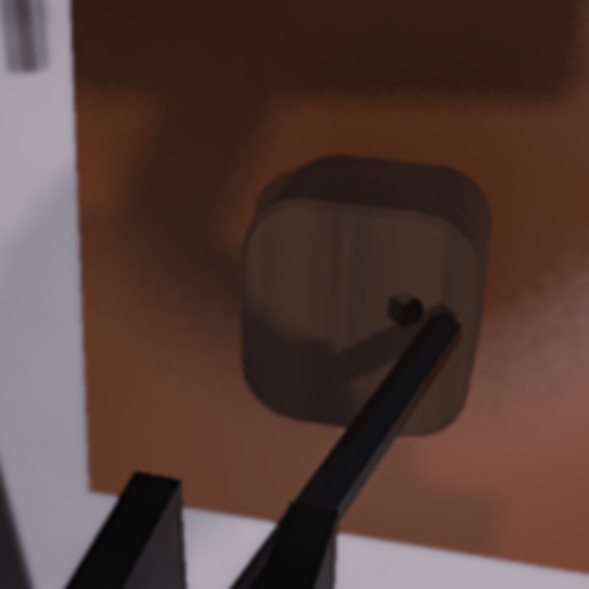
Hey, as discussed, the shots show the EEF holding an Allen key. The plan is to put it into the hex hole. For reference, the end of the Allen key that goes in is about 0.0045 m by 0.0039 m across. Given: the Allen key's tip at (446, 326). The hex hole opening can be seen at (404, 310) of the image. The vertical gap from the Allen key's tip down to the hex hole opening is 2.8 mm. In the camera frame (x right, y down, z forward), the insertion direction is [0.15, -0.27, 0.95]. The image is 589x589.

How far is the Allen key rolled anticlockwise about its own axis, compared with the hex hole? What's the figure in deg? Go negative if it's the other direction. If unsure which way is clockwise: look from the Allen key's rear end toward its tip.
-1.8

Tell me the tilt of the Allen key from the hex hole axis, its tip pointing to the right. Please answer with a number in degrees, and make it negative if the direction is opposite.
12.9

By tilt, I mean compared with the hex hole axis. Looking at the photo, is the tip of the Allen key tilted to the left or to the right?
To the right.

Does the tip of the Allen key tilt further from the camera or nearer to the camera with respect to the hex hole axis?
Nearer

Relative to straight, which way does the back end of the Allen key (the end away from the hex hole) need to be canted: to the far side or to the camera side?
Camera side
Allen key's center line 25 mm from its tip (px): (337, 481)
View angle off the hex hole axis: 26.9°
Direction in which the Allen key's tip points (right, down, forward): [0.43, -0.42, 0.80]
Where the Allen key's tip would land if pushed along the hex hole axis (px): (449, 315)
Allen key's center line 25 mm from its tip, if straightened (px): (412, 453)
